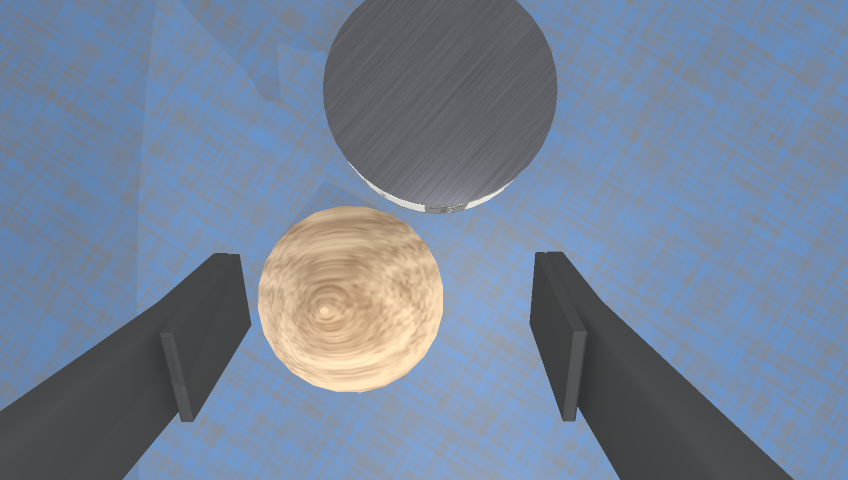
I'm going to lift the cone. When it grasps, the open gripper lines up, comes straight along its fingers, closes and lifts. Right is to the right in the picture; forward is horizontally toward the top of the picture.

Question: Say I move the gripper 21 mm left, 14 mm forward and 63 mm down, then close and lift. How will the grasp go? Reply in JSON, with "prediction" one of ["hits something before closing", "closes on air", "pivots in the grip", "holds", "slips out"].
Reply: {"prediction": "slips out"}
